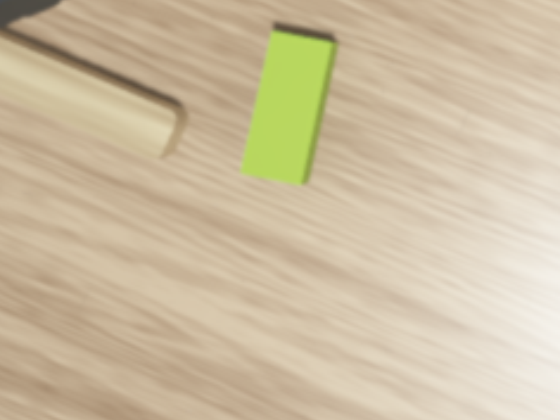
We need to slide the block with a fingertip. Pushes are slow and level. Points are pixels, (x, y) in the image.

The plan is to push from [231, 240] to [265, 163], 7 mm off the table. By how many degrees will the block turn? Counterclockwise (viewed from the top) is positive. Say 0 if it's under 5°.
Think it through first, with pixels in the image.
In the image, it goes mostly up.
The center of mass is at [290, 107].
The push's line passes through the center of mass.
Pushing up, through the center of mass, slides it with almost no turn.
Answer: 0
